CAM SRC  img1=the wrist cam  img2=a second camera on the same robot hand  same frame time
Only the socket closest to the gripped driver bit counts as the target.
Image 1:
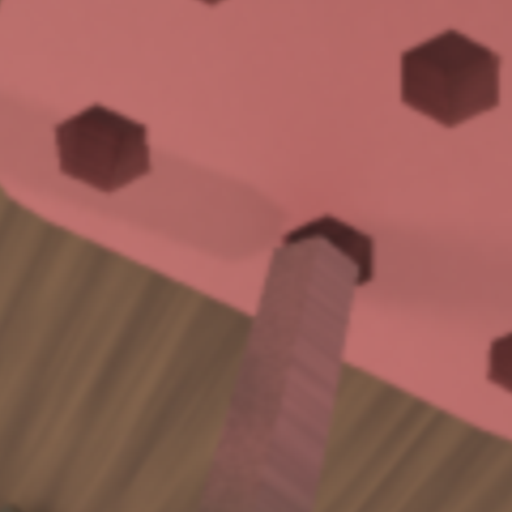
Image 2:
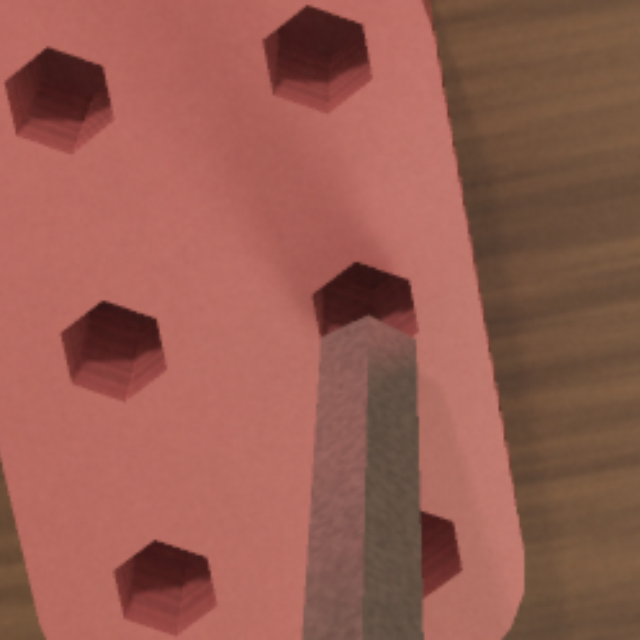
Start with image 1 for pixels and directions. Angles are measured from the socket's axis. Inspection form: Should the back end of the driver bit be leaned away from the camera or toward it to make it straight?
The back end should be leaned 5° away from the camera.
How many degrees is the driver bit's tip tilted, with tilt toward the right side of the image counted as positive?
4°
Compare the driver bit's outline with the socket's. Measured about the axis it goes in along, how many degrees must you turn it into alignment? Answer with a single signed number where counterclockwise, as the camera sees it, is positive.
+10 degrees
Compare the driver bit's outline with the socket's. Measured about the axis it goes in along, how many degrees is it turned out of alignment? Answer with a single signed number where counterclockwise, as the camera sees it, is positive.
-10 degrees
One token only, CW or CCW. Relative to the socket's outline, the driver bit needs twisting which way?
CCW
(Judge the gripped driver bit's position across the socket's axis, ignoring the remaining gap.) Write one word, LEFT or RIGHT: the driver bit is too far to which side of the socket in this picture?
LEFT
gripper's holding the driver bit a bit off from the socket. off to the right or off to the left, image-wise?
to the left
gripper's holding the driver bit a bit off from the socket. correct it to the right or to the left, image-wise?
to the right
